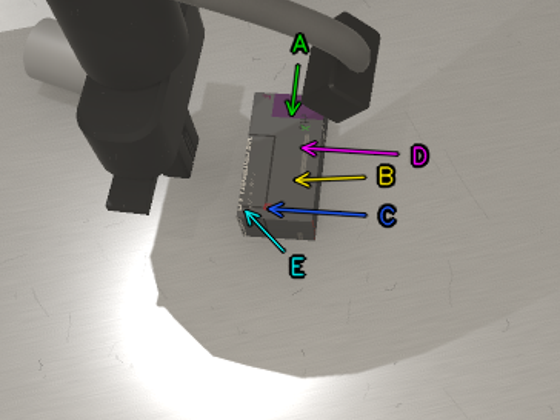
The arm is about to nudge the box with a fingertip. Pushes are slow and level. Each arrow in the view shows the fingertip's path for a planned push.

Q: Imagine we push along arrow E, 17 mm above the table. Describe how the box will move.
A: It slides, and turns clockwise by about 25° (seen from above).
